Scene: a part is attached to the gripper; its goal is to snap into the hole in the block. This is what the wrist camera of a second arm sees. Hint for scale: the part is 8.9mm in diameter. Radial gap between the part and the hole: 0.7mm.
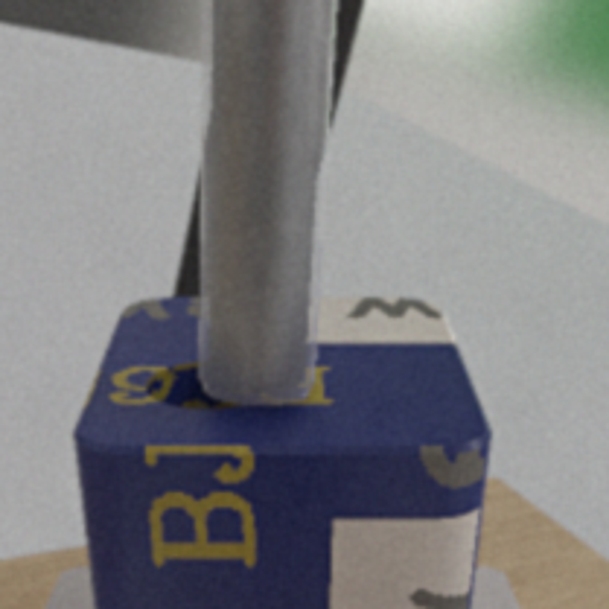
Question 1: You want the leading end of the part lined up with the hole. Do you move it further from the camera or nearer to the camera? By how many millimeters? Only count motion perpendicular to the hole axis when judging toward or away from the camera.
Further, 3.0 mm

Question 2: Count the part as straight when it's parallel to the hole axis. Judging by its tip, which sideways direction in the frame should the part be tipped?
Right

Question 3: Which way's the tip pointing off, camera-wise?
Toward the camera.
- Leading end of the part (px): (256, 390)
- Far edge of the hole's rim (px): (209, 361)
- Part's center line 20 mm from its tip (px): (266, 108)
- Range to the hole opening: 8.5 cm
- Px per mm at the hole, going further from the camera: 4.8
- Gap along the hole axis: 0.6 mm
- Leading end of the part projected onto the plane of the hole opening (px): (256, 398)
